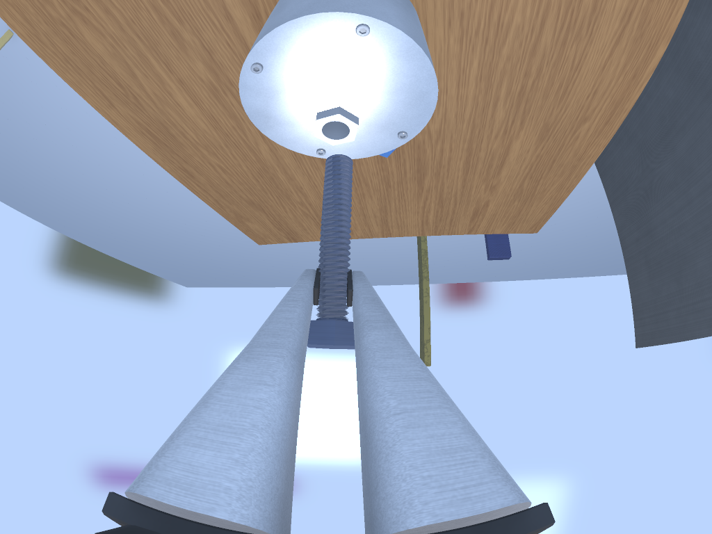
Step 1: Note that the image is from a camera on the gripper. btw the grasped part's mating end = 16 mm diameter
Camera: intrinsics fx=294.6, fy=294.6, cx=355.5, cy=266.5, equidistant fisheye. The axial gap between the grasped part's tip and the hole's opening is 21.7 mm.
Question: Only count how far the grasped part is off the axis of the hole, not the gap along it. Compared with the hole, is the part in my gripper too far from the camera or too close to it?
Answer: It's too far from the camera.
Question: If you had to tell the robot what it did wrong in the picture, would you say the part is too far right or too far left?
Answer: I'd say it's too far right.
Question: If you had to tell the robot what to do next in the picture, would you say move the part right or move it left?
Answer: I'd say move it left.
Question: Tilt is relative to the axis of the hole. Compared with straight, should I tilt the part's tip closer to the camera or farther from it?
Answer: Farther from the camera.
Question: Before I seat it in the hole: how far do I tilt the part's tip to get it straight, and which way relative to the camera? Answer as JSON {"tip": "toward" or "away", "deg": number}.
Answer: {"tip": "away", "deg": 3}
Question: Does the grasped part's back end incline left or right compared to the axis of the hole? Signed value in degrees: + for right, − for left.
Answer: 0
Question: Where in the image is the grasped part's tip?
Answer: [339, 161]
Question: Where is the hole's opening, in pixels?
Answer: [335, 130]
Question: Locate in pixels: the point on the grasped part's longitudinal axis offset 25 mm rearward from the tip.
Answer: [337, 199]
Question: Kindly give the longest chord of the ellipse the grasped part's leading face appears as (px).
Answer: 25
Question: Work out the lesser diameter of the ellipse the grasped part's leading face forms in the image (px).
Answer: 14
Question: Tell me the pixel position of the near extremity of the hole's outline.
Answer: [336, 121]
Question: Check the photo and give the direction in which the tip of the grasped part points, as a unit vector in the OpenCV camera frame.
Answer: [0.02, -0.97, 0.25]
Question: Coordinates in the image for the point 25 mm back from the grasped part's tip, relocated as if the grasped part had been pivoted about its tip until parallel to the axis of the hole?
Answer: [337, 198]
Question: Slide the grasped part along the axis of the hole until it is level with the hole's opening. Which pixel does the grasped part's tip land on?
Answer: [341, 134]
